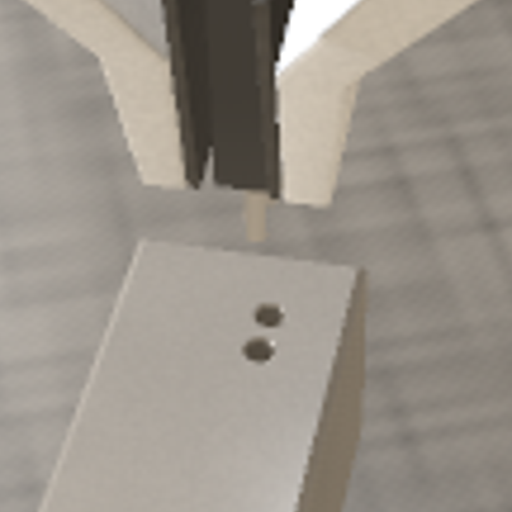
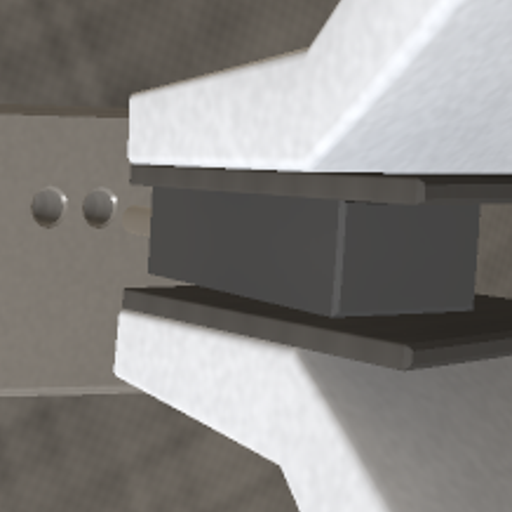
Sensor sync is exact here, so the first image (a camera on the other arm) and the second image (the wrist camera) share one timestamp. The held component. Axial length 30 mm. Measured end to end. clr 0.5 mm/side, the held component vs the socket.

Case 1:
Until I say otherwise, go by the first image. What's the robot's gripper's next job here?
It's lined up and straight, so slide it straight in.
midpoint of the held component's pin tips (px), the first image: (261, 217)
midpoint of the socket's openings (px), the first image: (264, 332)
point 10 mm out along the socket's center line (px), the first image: (263, 260)
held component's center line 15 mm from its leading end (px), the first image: (258, 92)
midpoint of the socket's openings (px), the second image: (75, 207)
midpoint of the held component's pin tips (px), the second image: (161, 219)
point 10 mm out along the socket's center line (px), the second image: (126, 214)
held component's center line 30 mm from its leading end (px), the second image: (411, 256)
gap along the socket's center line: 15.7 mm
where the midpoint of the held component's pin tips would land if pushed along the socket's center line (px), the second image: (75, 207)
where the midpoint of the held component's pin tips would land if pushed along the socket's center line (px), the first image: (264, 332)
